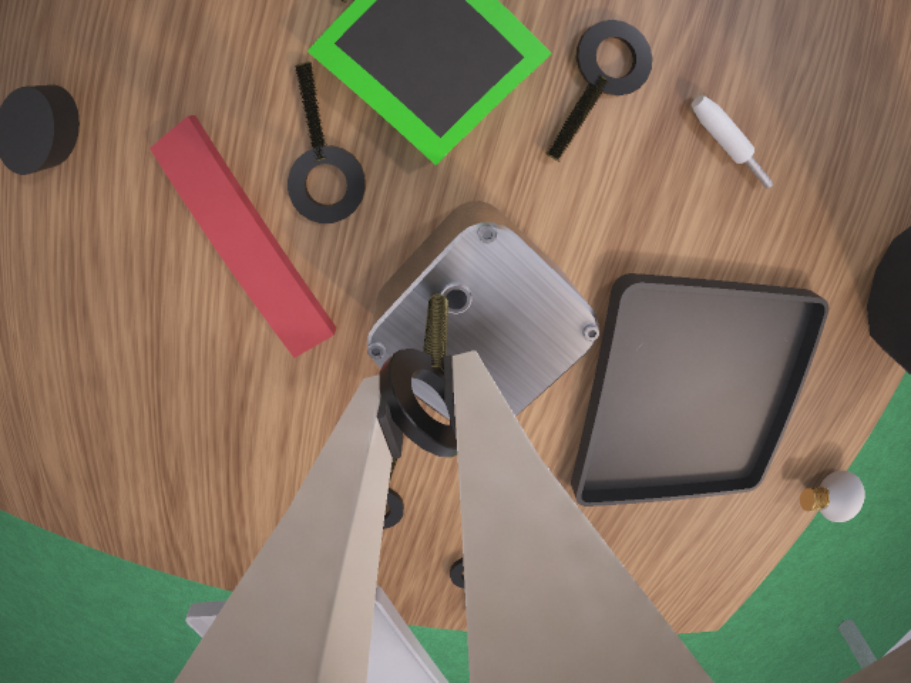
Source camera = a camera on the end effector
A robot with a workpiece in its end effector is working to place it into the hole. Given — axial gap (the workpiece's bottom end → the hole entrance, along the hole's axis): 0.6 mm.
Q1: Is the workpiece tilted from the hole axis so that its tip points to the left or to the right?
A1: Right

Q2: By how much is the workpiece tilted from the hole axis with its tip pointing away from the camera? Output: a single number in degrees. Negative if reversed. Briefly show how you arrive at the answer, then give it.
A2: If it were straight, the workpiece would be seen about 22° from end-on
It's seen about 31° from end-on
Its tail end leans 31 - 22 = 9° further from the camera, so its tip points nearer to the camera
Answer: -9

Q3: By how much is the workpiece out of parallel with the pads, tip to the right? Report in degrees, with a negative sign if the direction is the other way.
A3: 6

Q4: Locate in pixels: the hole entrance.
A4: (456, 299)

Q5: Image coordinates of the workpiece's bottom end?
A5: (438, 302)

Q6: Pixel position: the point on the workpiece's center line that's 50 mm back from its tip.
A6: (429, 424)

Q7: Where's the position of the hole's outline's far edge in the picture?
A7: (457, 309)

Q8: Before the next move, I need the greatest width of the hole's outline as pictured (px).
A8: 22 px

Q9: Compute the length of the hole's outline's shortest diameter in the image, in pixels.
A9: 20 px

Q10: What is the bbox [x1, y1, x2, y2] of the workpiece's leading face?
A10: [428, 293, 448, 310]

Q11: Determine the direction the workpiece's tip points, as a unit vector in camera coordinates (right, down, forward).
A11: [0.01, -0.58, 0.81]

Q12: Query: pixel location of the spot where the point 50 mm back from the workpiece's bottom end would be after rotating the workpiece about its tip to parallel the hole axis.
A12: (445, 392)

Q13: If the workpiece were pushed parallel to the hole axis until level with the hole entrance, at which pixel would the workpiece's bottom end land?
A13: (438, 301)
